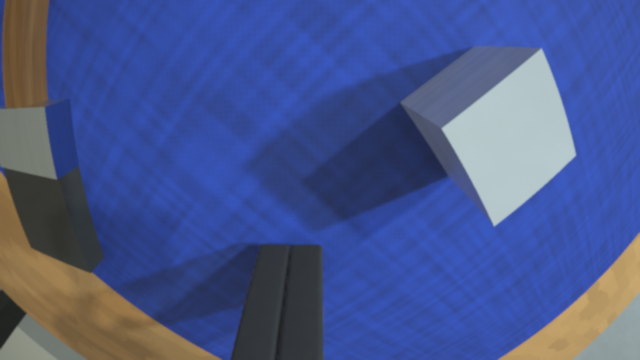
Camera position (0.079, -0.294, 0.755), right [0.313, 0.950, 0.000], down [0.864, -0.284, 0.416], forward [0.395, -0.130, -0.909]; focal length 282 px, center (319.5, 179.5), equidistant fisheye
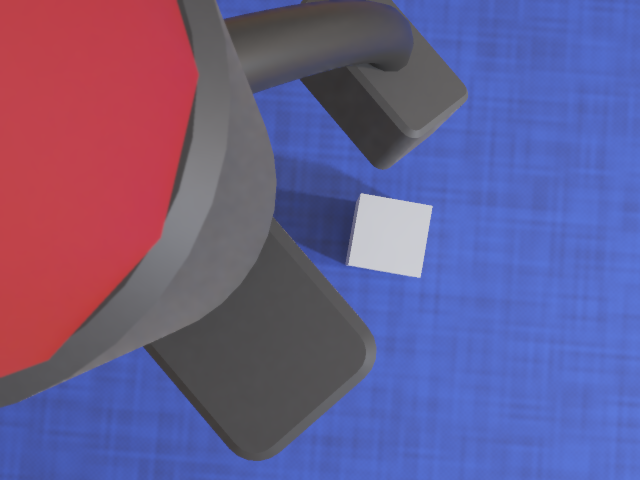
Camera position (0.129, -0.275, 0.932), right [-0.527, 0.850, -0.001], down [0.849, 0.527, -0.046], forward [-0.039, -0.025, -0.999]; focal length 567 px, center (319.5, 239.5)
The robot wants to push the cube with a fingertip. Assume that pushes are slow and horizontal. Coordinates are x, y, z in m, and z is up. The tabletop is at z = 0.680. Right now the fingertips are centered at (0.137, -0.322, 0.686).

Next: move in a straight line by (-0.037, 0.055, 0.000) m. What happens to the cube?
It slides, and turns clockwise by about 40° (seen from above).

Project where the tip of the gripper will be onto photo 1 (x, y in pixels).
(440, 110)
